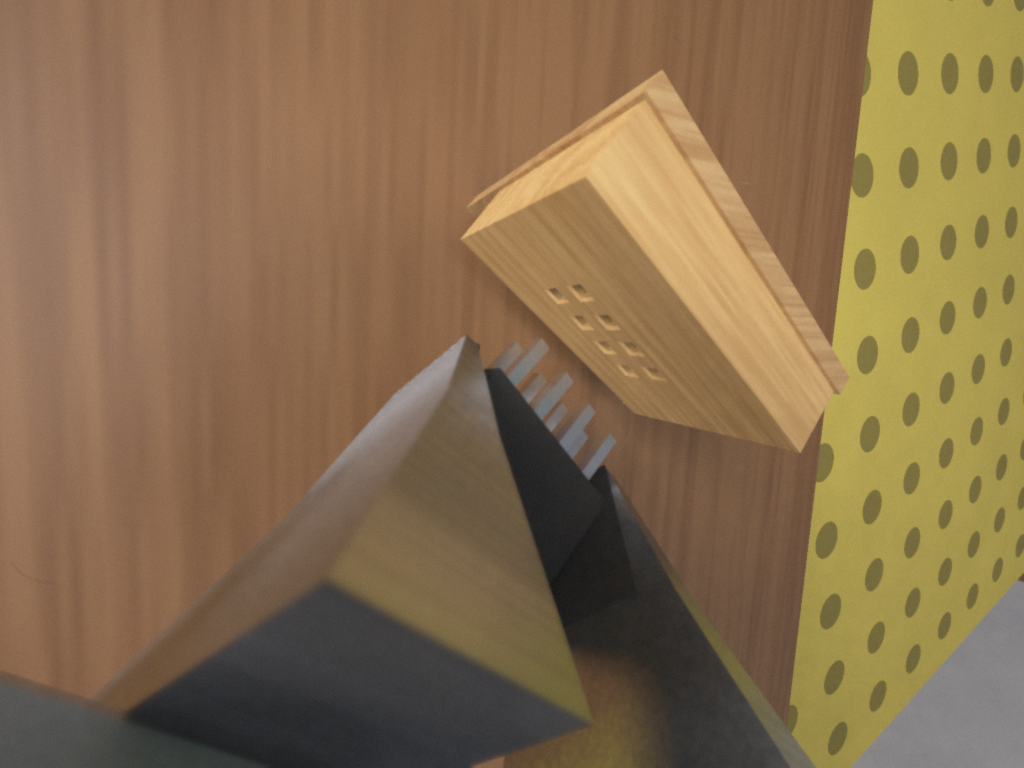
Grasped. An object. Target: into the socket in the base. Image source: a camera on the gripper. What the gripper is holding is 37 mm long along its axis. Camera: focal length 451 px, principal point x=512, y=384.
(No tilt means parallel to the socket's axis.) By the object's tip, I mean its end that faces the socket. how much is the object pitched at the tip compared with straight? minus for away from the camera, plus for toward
-12°
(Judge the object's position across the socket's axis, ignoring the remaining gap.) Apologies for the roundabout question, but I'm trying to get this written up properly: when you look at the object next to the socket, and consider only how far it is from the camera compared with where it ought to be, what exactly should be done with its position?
Move it closer to the camera
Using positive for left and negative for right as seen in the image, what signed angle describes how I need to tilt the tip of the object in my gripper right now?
4°
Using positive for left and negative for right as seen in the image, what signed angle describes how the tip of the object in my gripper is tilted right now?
-4°
